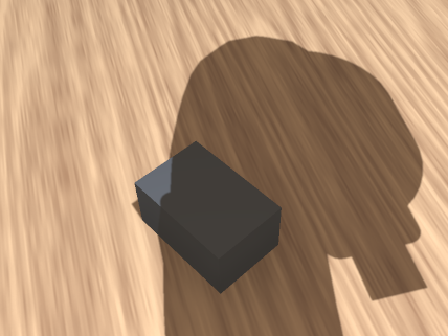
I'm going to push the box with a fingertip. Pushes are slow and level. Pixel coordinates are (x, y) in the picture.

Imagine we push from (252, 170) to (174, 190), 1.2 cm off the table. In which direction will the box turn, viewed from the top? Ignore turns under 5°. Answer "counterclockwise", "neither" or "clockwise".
counterclockwise
